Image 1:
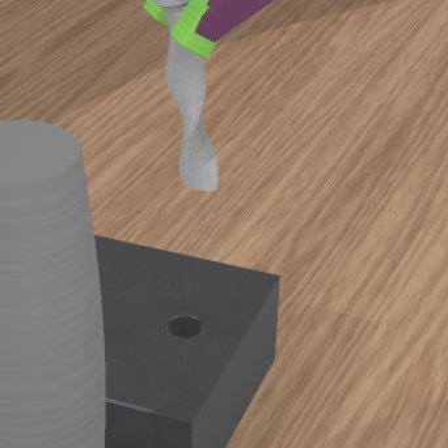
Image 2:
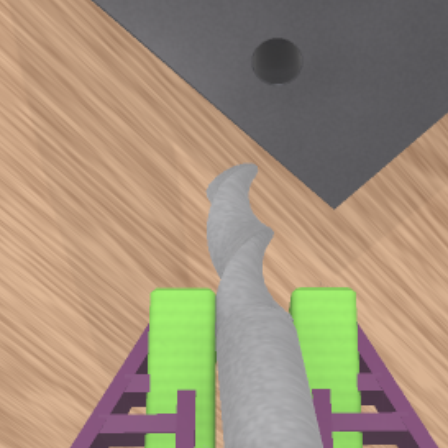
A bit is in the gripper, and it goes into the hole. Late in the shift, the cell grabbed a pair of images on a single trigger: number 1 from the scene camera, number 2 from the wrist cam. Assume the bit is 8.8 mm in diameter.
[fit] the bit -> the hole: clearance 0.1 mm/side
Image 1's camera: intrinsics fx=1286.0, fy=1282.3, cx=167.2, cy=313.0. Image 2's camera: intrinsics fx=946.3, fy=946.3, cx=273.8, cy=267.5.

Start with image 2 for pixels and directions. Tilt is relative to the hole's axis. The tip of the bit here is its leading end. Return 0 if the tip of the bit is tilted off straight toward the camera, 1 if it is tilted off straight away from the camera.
1

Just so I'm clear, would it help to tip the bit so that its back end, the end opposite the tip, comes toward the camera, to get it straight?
No

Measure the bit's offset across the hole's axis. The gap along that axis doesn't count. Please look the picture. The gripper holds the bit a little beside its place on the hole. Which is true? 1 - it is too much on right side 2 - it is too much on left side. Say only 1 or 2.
2

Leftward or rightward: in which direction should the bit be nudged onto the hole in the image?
Rightward

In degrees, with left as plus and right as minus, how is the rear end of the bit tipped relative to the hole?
-5°

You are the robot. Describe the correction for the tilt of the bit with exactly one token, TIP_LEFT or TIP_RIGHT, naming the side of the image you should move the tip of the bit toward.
TIP_RIGHT

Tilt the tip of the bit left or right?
Right
